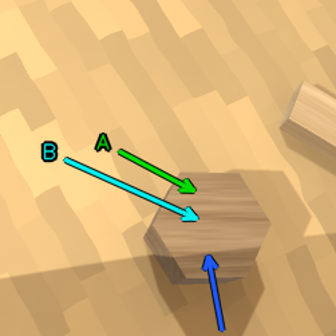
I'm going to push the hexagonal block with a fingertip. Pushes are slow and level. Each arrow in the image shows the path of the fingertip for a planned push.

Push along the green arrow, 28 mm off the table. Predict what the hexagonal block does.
It slides, and turns clockwise by about 10° (seen from above).
